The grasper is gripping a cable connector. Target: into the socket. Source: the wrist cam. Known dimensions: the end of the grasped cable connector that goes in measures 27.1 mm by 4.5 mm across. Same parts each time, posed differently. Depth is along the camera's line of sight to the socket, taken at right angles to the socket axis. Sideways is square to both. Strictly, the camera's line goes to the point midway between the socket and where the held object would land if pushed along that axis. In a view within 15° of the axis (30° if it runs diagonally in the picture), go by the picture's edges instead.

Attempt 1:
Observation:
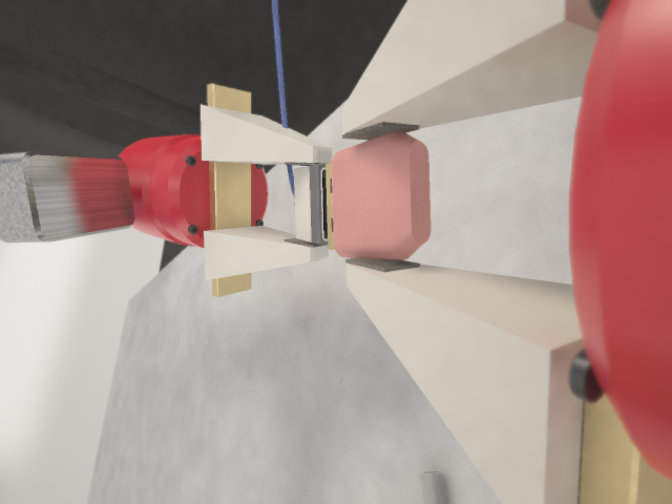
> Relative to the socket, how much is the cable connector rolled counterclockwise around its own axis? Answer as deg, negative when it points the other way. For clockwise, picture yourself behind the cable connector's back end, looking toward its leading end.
-3.4
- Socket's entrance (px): (328, 204)
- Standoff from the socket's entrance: 29.1 mm

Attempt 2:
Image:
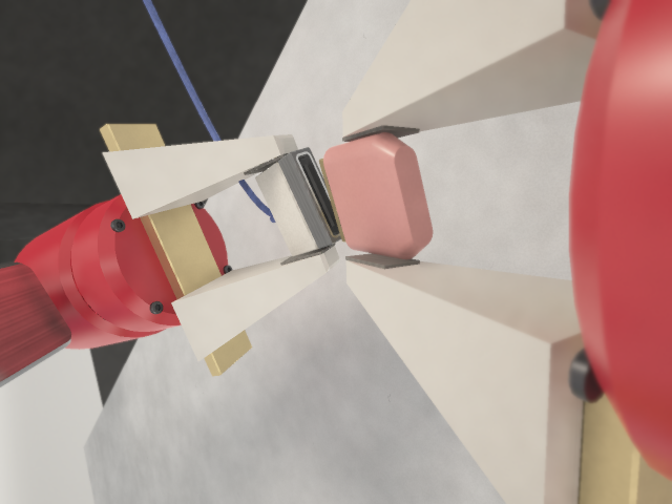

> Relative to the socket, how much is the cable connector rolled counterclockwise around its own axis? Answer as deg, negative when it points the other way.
-1.7
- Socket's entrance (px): (320, 194)
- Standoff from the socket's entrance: 4.5 mm

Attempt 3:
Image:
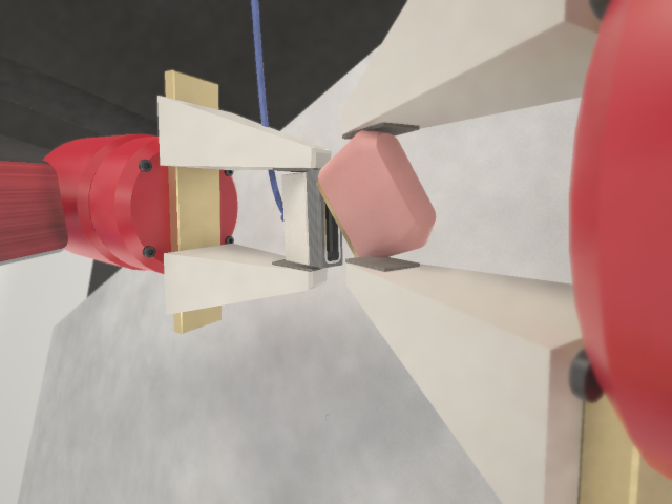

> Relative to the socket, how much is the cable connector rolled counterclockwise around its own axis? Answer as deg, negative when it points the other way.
20.0
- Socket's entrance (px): (331, 219)
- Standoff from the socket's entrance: 4.7 mm

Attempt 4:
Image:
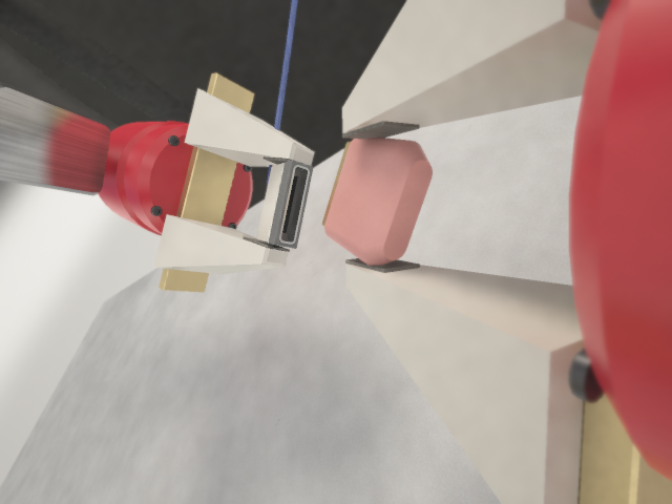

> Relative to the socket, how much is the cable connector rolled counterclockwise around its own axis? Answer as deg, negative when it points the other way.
0.5
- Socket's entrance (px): (294, 204)
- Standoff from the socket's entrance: 25.3 mm
